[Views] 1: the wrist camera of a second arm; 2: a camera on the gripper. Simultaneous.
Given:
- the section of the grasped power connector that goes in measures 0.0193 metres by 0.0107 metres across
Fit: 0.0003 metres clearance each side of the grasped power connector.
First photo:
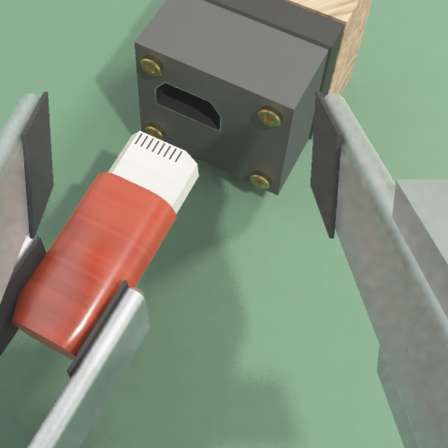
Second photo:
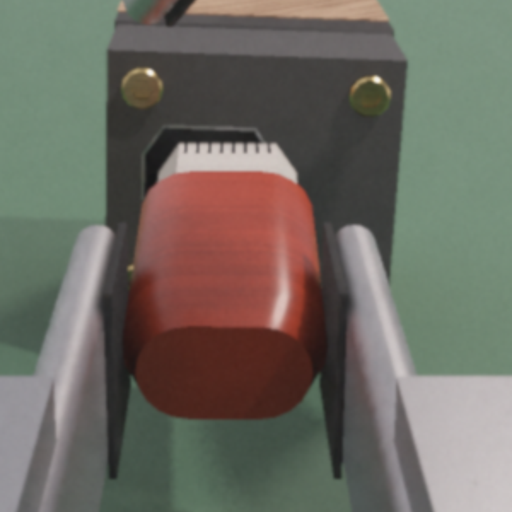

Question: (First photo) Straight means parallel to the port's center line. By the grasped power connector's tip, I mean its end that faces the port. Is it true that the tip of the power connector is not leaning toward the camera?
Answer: No
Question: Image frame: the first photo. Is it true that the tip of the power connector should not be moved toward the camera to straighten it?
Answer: Yes
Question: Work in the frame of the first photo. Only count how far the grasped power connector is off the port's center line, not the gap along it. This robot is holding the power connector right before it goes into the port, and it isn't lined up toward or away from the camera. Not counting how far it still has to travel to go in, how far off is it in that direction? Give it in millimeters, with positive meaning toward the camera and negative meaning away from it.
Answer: +3.6 mm
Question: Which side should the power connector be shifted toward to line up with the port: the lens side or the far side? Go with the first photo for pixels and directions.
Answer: the far side
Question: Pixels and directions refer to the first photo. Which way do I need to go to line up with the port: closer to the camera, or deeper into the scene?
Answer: Deeper into the scene.
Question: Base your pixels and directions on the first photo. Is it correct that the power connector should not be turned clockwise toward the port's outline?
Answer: No
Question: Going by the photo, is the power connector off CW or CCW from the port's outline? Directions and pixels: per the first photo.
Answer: It's off 2.1° CCW.
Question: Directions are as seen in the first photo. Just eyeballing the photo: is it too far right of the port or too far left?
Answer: It's too far right.
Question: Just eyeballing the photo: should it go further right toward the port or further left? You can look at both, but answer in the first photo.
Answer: It should go further left.
